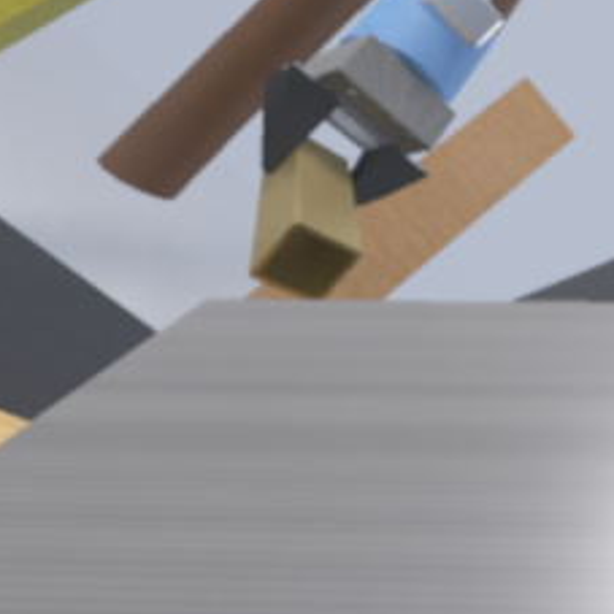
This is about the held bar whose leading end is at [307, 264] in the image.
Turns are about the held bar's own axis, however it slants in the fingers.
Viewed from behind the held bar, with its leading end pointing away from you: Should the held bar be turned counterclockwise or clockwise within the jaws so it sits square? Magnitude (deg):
counterclockwise, 8°
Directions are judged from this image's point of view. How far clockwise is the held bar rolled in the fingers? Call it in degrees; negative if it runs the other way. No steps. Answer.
-8
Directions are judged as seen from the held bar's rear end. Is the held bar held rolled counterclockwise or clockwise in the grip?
clockwise
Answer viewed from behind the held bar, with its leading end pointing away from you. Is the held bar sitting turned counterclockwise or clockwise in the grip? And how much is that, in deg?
clockwise, 8°
